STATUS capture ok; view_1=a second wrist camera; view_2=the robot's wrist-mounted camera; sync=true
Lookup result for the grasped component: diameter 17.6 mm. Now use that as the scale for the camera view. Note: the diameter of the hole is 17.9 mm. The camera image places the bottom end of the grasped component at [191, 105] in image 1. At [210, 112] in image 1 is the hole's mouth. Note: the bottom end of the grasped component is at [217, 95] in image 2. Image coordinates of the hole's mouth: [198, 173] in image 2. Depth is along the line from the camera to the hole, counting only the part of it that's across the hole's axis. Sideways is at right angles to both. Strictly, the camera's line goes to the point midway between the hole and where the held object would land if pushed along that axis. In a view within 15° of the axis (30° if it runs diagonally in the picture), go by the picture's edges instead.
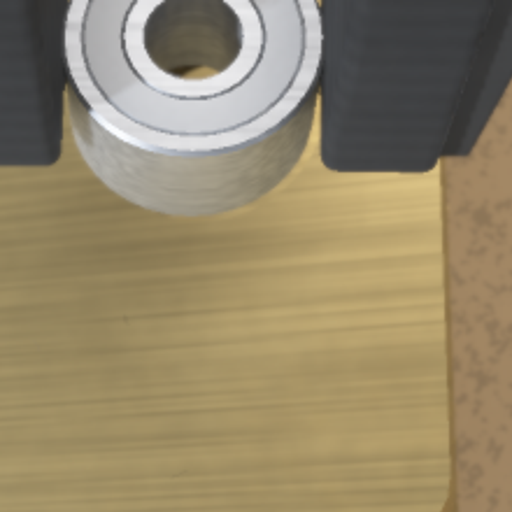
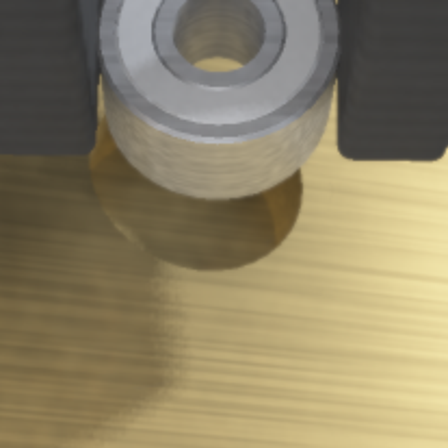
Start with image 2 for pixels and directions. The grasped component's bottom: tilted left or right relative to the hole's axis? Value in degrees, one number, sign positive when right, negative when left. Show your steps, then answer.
Bottom at [217, 95]
10 mm back along its center line: [219, 12]
If it were straight, that would be at [251, 6]
The difference has a component of 27.8 px left
At about 14.41 px/mm, that's 27.8 / 14.41 = 1.9 mm
Its tail end leans asin(1.9 / 10) = 11° that way, so its bottom points right
Answer: 11
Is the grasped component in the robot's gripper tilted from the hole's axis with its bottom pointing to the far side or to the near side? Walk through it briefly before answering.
Bottom at [217, 95]
10 mm back along its center line: [219, 12]
If it were straight, that would be at [251, 6]
The difference has a component of 15.9 px to the near side
At about 11.27 px/mm, that's 15.9 / 11.27 = 1.4 mm
Its tail end leans asin(1.4 / 10) = 8° that way, so its bottom points to the far side
Answer: Far side
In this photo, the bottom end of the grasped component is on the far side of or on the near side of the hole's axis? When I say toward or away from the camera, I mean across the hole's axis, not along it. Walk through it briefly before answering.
Image 2: bottom at [217, 95], hole at [198, 173]
Image 1: bottom at [191, 105], hole at [210, 112]
Let g be the gap along the axis, d the offset away from image 2's camera, and s the offset to the right in image 2
s ≈ -0.8 mm
In image 2 it looks 5.9 mm out along the axis: 0.59 g + 0.81 d + 0.01 s = 5.9
In image 1 it looks 1.0 mm out along the axis: 0.51 g - 0.68 d + 0.53 s = 1.0
Solving: g = 6.4 mm, d = 2.7 mm
Answer: Far side
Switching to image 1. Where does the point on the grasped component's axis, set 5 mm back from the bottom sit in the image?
[192, 63]
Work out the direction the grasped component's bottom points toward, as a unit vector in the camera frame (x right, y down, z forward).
[0.01, 0.24, 0.97]
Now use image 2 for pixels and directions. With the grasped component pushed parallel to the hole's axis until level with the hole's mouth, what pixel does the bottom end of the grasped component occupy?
[199, 143]
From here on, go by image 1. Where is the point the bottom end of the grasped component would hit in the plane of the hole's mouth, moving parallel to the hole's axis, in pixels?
[209, 145]
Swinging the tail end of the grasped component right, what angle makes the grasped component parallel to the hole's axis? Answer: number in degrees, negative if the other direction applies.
-14
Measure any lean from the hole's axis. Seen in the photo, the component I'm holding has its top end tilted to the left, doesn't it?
No
